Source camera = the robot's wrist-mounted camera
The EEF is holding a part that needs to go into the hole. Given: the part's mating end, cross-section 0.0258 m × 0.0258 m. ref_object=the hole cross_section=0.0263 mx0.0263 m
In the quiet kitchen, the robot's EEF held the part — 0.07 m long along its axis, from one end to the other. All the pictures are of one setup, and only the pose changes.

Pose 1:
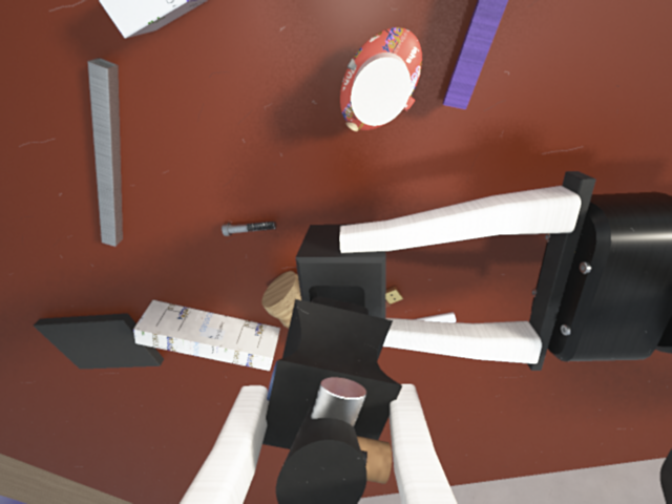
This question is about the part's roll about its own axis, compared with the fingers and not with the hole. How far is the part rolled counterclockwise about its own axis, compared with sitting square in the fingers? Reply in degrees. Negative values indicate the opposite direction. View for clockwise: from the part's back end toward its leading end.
-16.9
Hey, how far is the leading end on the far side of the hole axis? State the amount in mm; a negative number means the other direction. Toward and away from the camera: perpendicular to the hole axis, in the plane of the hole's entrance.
0.1
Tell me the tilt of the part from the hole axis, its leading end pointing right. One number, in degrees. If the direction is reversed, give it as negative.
-3.1
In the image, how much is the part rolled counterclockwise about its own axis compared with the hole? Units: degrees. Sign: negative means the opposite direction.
-16.9
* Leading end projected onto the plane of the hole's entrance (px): (337, 308)

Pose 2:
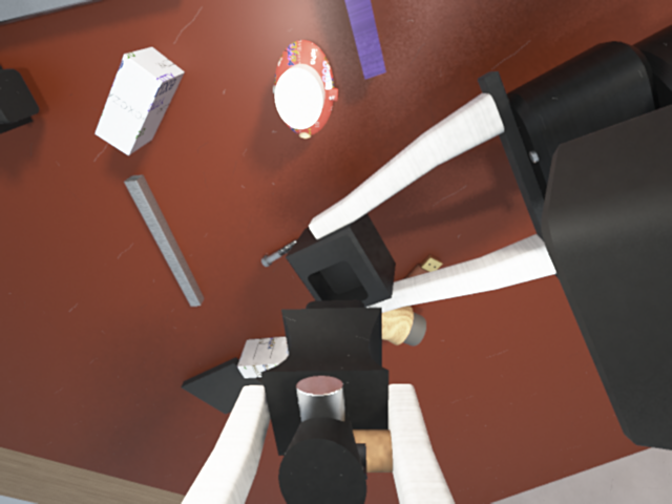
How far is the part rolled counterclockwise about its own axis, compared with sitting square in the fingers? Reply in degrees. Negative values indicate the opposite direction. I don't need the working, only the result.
0.0
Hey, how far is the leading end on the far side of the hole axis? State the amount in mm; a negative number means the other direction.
-4.3
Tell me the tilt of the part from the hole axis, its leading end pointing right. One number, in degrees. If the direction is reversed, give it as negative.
-7.8
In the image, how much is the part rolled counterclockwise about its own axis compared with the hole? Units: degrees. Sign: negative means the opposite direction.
-27.3
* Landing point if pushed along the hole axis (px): (348, 284)

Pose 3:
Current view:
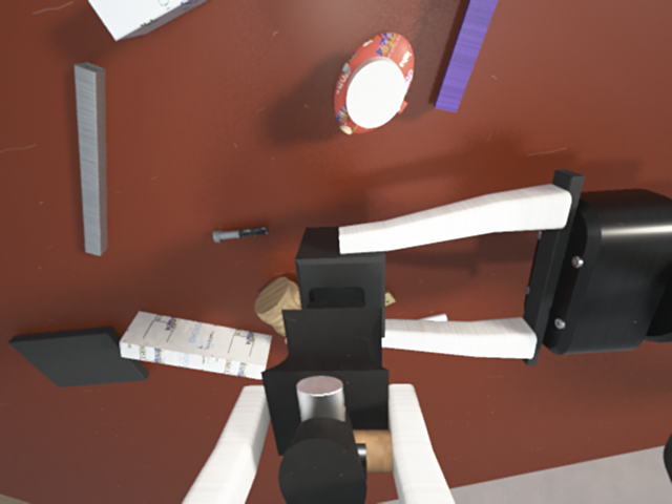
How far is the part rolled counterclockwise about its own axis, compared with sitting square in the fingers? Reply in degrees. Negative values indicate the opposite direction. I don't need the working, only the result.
0.0
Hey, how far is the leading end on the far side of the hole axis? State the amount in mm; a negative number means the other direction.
0.0
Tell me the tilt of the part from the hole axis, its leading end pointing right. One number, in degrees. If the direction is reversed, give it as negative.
0.0
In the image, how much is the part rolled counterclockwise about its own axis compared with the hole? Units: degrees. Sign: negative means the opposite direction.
0.0
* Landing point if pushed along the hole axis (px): (337, 310)

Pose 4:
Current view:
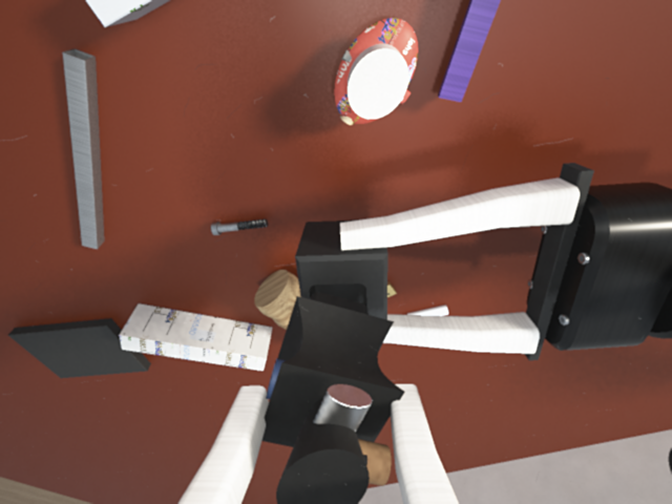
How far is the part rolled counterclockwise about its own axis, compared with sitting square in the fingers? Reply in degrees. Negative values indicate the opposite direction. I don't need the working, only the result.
-20.9
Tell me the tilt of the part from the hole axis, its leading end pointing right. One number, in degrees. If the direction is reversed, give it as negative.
-0.8
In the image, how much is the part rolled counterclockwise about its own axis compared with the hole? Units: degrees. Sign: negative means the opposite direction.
-20.8
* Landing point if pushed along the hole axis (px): (334, 307)

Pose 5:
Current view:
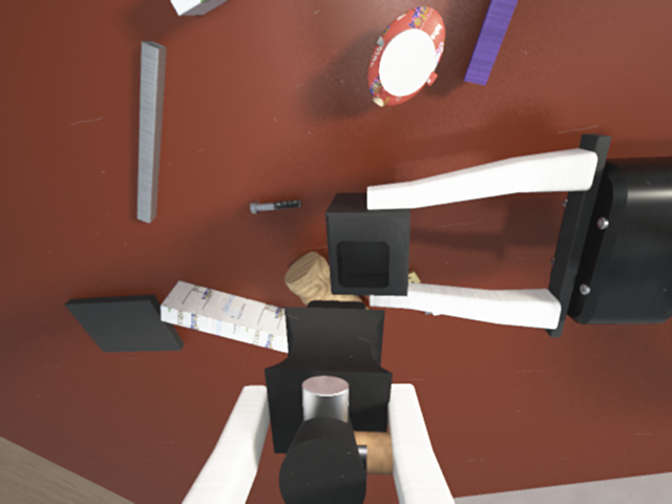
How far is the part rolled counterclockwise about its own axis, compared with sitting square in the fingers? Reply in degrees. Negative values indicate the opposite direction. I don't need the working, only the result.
-3.8
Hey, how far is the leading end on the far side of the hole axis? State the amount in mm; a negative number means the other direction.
17.2
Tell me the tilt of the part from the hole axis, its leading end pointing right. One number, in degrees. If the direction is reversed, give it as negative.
-5.7
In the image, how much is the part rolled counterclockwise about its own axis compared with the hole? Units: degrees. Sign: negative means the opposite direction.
-3.8
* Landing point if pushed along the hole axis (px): (344, 291)

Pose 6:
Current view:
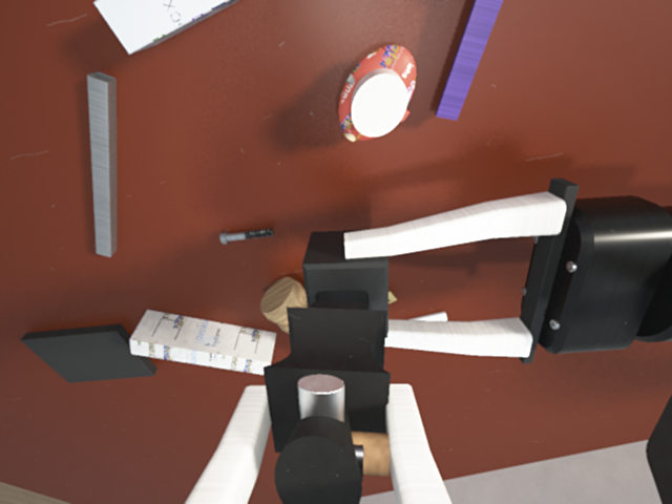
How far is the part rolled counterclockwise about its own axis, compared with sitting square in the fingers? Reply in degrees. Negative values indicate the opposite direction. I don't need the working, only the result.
-2.5
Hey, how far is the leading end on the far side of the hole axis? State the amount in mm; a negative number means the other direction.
-5.3
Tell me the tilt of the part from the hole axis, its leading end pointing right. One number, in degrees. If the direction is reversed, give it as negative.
2.6
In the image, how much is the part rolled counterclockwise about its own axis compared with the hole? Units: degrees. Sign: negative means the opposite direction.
-2.4
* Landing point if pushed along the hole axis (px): (341, 303)

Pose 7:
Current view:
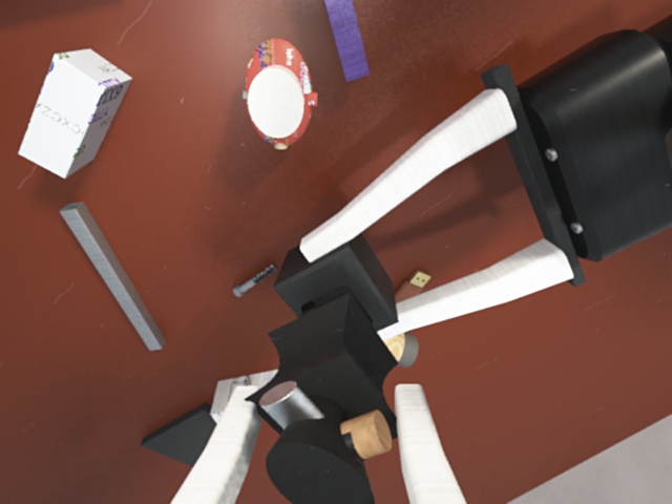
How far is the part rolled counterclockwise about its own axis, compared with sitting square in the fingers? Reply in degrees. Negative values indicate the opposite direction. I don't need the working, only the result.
28.3
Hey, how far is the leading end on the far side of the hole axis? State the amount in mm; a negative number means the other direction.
0.0
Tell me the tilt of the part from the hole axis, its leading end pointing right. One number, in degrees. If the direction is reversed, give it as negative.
-0.3
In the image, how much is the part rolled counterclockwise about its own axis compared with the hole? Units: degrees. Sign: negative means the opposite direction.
0.0
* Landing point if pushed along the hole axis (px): (337, 315)

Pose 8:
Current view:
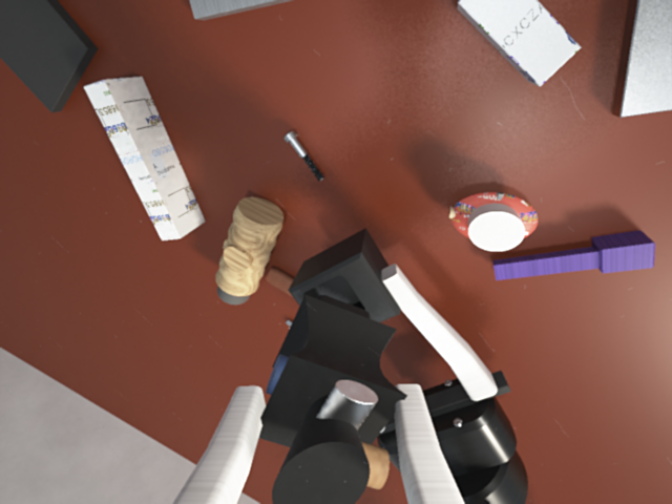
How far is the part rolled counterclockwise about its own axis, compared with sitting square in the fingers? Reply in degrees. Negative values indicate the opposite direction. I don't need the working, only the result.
-26.4
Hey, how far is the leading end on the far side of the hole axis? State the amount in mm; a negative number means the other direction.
-7.0
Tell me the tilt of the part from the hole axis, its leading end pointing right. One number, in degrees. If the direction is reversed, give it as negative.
-5.6
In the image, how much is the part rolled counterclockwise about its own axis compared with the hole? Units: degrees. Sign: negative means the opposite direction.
34.6
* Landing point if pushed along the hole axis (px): (342, 293)
